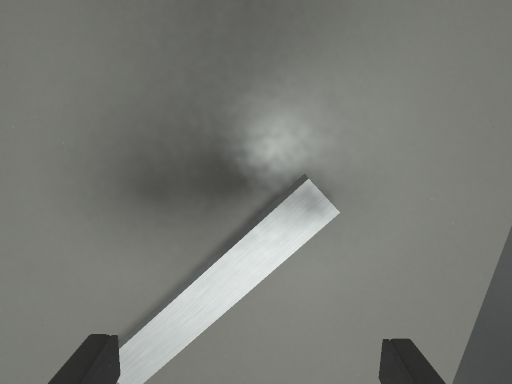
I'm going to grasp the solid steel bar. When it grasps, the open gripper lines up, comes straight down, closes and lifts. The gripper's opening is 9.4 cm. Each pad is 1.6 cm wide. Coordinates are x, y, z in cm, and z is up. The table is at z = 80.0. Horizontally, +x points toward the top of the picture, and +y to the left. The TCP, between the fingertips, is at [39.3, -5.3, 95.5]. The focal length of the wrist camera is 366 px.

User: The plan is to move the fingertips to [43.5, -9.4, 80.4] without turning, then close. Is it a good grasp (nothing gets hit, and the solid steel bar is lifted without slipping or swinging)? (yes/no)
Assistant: no

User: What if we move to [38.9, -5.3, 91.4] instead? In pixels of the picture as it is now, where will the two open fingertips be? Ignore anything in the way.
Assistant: [151, 307] and [350, 310]

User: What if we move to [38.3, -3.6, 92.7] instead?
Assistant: [105, 333] and [318, 336]

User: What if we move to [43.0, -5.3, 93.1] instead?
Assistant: [134, 235] and [366, 239]

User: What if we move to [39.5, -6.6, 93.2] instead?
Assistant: [168, 315] and [392, 318]
